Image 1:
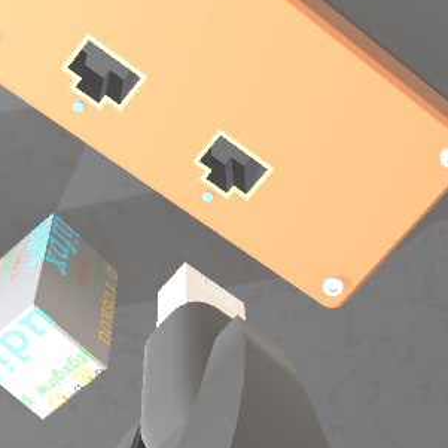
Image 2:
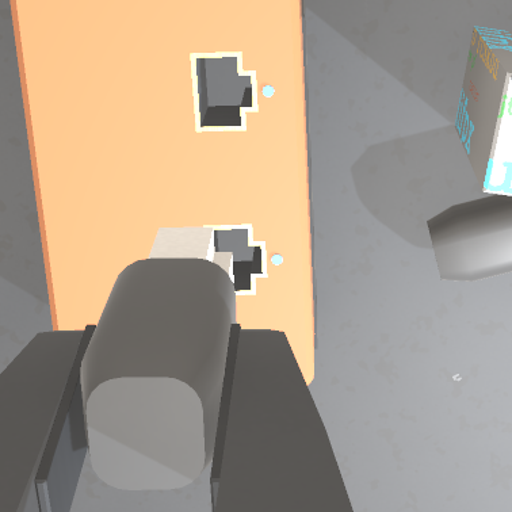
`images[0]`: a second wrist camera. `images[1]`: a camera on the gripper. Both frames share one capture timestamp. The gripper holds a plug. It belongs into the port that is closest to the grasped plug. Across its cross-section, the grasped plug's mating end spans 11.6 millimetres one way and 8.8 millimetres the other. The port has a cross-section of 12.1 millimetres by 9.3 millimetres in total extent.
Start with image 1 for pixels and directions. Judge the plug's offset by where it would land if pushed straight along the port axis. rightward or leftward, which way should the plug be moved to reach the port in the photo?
rightward
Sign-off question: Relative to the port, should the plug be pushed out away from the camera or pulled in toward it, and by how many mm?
Out away from the camera, 4 mm
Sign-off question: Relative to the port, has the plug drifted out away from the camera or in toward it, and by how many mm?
In toward the camera, 4 mm
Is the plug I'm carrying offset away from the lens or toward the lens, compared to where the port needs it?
It's offset toward the lens.
